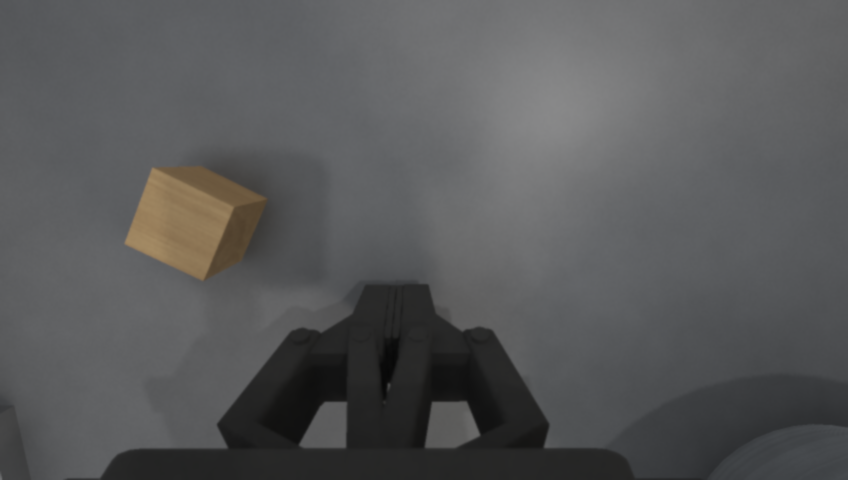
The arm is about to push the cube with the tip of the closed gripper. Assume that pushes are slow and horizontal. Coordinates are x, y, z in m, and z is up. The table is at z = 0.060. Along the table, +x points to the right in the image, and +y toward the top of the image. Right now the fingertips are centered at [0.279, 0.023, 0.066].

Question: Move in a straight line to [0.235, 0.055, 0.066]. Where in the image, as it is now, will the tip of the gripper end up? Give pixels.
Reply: [247, 203]

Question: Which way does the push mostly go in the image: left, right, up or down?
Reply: left

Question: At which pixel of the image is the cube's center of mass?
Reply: [202, 219]

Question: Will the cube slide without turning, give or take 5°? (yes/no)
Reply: no
